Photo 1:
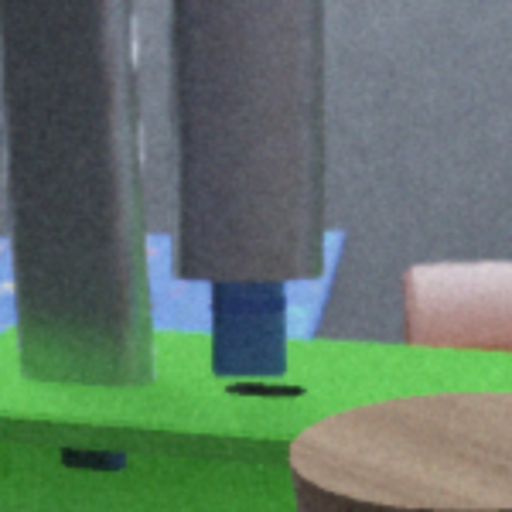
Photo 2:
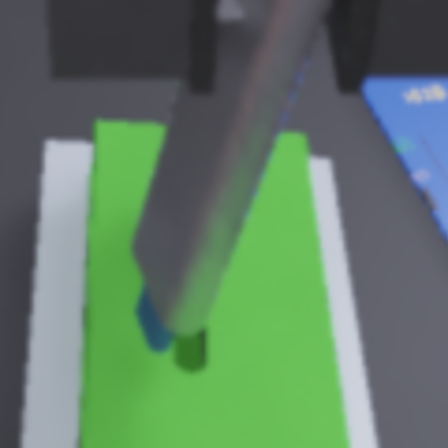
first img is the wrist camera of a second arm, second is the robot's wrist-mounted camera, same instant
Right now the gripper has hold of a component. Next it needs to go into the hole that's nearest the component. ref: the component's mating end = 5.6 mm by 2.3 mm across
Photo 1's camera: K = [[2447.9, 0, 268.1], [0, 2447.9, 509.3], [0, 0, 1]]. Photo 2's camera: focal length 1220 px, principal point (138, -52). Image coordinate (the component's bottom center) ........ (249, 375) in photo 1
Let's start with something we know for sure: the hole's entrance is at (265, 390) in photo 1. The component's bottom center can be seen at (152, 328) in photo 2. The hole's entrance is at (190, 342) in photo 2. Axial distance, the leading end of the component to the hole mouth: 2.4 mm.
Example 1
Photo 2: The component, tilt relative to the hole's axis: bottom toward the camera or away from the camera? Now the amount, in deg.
1° toward

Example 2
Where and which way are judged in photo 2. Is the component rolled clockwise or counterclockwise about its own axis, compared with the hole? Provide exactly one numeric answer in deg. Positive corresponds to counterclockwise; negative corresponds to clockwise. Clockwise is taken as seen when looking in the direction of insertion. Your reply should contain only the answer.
20

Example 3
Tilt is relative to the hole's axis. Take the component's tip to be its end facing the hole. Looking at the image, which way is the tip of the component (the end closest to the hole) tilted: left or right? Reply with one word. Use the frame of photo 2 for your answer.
left

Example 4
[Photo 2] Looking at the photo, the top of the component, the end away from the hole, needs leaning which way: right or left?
left

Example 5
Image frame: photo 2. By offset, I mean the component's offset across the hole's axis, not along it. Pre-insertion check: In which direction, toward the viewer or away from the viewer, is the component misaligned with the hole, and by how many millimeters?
Toward the viewer, 1.1 mm

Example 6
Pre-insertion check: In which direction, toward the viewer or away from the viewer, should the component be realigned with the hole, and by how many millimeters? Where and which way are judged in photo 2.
Away from the viewer, 1.1 mm
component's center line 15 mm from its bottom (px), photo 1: (246, 175)
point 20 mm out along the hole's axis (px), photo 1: (252, 132)
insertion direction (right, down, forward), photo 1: [0.04, 0.94, 0.34]
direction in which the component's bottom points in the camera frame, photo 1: [0.01, 0.97, 0.26]
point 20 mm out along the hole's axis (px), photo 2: (218, 206)
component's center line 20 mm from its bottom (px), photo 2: (199, 191)
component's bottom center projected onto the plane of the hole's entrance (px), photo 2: (149, 343)
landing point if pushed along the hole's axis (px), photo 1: (250, 405)
